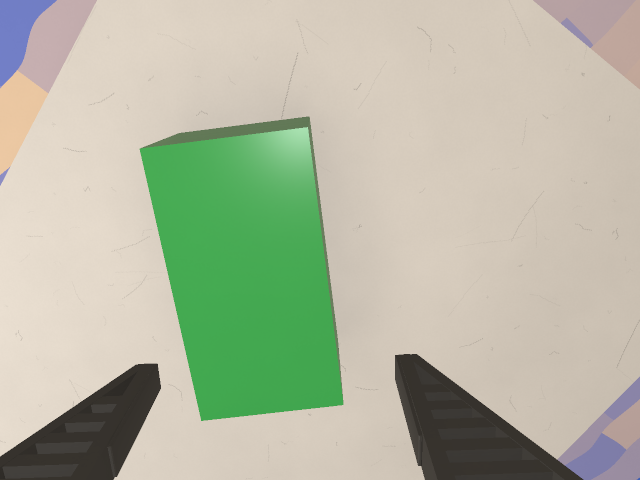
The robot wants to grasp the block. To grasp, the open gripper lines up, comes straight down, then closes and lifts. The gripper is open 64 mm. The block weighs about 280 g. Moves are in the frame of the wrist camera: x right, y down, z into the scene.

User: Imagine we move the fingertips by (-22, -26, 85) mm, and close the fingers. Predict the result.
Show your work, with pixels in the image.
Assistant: Open fingertips: (169, 263) and (316, 258)
Their height above the table: 11 mm
Way in: a finger hits the block at (318, 286).
Answer: A finger hits the block on the way in.
